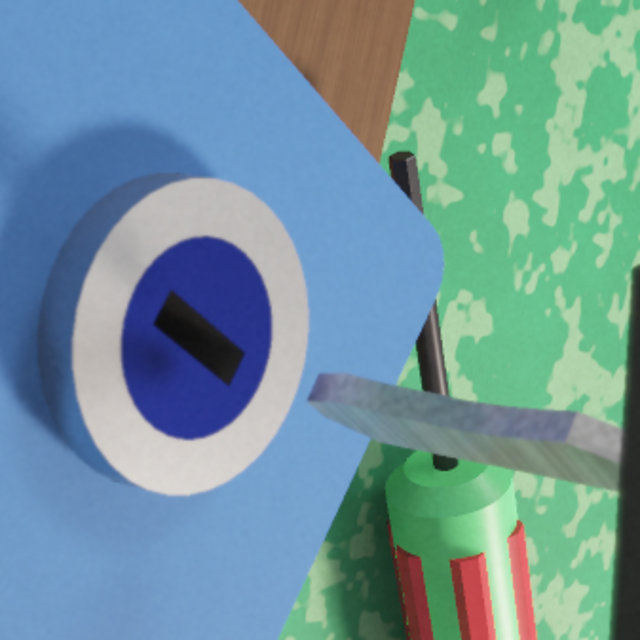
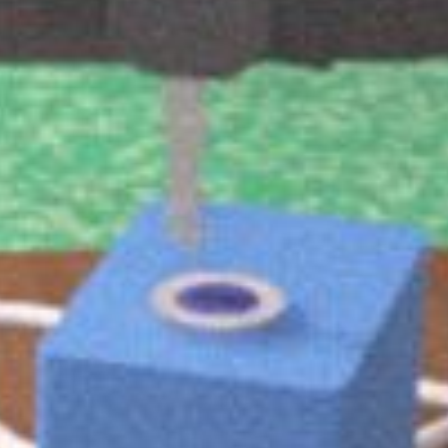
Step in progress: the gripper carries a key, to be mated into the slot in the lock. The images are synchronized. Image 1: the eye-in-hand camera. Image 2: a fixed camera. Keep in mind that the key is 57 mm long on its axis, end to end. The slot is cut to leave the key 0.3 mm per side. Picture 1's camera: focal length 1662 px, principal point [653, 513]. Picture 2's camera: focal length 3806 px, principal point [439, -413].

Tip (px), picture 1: [321, 395]
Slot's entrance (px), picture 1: [200, 339]
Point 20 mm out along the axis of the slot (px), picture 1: [432, 386]
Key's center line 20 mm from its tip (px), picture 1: [573, 445]
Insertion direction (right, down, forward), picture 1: [-0.86, -0.20, 0.47]
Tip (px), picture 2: [192, 249]
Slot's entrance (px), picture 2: [217, 299]
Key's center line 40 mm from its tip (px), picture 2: [188, 18]
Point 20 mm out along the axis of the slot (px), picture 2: [222, 184]
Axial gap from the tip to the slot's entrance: 7.8 mm
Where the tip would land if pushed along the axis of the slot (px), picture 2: [190, 294]
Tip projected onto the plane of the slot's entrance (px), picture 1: [237, 377]

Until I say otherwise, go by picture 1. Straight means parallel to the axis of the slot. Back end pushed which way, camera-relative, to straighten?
Toward the camera.

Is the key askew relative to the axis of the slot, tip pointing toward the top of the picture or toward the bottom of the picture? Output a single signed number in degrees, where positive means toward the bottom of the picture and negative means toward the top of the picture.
1

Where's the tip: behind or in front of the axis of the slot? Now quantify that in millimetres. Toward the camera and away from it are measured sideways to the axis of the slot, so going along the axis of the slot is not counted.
Behind, 4.2 mm

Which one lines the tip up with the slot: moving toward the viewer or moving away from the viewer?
Toward

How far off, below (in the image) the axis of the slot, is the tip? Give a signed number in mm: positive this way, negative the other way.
2.1

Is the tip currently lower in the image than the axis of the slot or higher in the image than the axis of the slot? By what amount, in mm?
Lower, 2.1 mm

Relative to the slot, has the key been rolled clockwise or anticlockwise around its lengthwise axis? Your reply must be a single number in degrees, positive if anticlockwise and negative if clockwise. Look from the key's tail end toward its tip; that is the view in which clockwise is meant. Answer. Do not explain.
0

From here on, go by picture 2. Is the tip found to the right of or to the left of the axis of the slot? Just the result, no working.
Left

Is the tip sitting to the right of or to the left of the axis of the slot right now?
Left

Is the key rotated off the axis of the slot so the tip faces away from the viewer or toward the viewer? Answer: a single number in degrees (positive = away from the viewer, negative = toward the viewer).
1

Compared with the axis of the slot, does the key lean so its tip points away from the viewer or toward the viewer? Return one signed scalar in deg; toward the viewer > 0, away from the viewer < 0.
-1
